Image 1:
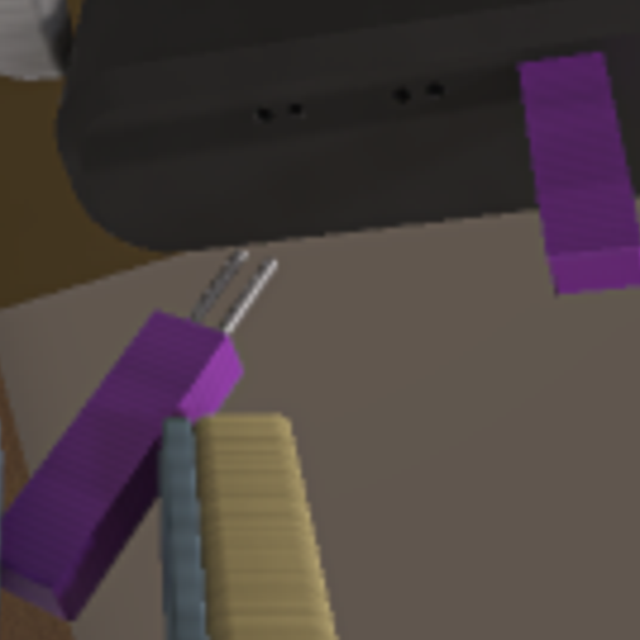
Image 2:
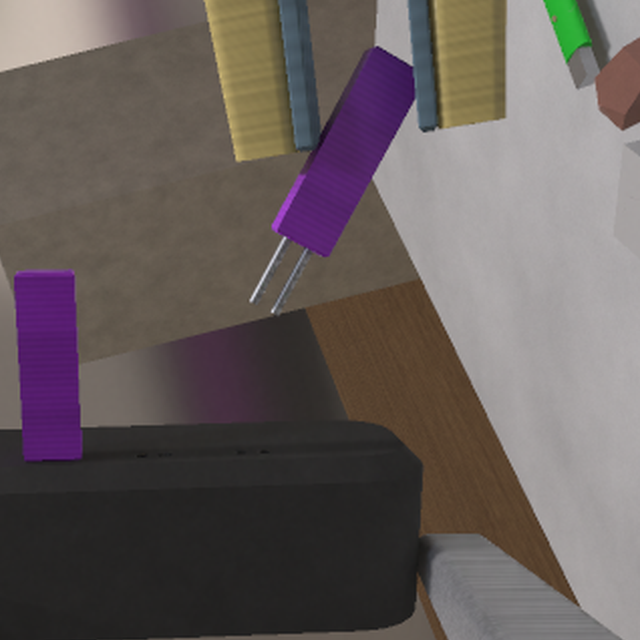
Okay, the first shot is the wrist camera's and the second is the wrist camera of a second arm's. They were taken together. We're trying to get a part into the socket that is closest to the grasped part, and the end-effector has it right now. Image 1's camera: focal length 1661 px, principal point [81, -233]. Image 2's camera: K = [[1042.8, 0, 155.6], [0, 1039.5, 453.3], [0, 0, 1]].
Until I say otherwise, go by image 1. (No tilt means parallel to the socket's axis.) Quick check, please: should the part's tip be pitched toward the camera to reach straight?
No

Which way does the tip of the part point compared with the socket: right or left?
Right

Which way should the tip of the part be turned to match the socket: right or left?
Left

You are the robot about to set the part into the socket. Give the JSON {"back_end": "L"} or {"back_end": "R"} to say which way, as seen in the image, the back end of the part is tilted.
{"back_end": "L"}

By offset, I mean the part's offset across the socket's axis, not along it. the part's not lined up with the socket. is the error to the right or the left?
to the left

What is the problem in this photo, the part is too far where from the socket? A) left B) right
A
